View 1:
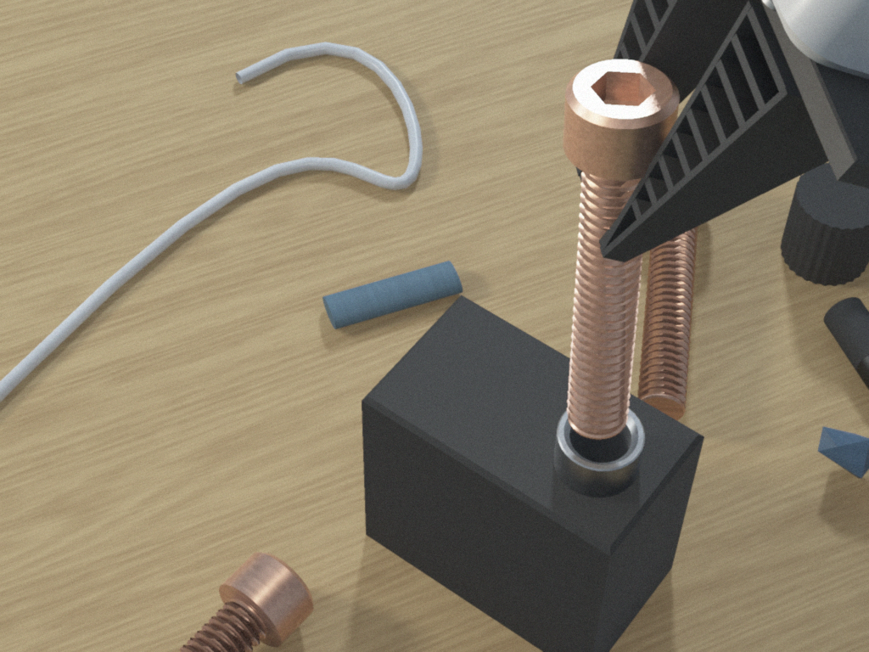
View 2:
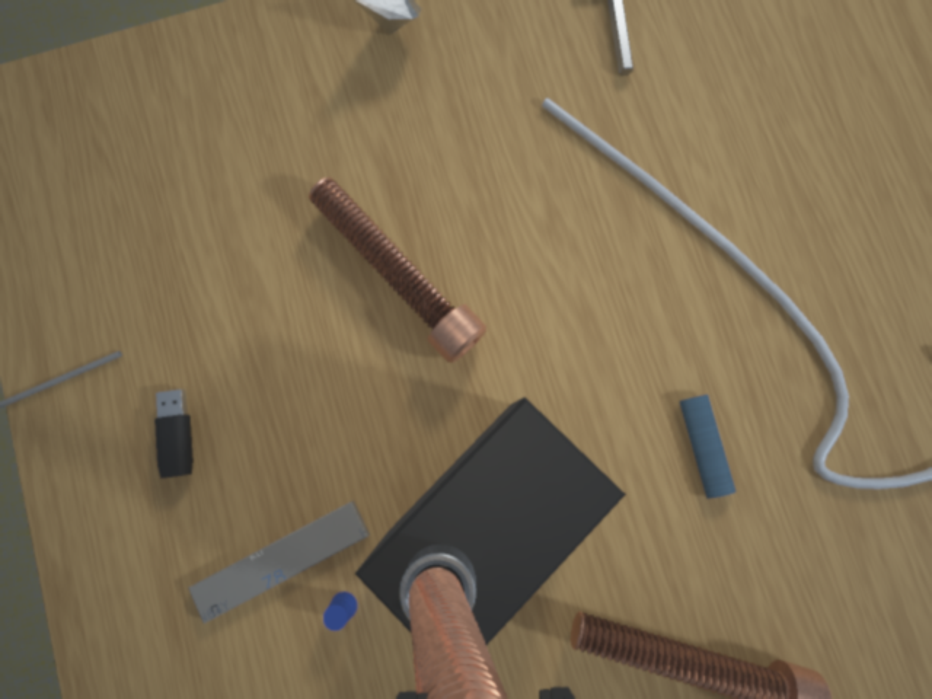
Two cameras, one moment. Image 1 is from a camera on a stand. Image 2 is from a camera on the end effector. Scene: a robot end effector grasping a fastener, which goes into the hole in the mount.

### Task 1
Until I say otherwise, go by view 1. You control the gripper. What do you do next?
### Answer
Tilt the fastener's tail end 3 deg right and 8 deg closer to the camera, pivoting on its leading end. Shift the fastener 2 mm right and 1 mm farther from the camera. Then guide it straight in.
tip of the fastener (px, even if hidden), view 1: [597, 418]
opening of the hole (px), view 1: [601, 433]
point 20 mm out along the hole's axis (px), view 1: [608, 389]
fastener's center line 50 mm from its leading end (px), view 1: [608, 276]
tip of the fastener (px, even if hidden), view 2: [435, 594]
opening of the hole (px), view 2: [437, 593]
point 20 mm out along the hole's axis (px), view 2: [432, 617]
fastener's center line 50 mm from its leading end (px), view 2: [453, 672]
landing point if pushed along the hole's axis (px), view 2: [437, 587]
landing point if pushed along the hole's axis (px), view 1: [594, 434]

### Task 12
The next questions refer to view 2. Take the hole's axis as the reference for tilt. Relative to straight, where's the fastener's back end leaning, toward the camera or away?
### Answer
It's leaning toward the camera.

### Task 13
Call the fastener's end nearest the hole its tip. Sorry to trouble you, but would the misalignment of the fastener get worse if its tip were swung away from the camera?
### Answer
Yes
